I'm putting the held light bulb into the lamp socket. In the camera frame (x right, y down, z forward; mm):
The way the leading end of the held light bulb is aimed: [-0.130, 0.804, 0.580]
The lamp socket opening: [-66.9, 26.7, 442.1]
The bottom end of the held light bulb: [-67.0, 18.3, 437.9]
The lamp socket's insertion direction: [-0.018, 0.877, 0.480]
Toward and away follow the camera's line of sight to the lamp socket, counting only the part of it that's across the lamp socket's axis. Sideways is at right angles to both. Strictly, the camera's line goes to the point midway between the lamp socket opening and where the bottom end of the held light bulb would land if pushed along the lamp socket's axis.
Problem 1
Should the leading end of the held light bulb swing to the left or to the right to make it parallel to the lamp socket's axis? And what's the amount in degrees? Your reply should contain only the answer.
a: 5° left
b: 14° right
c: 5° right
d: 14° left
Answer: c

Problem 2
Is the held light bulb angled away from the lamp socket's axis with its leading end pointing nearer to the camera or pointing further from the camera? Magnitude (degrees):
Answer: Further, 8°

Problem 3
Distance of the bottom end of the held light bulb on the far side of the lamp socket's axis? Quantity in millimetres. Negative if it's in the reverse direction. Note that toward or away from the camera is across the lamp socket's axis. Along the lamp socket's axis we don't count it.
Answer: 0
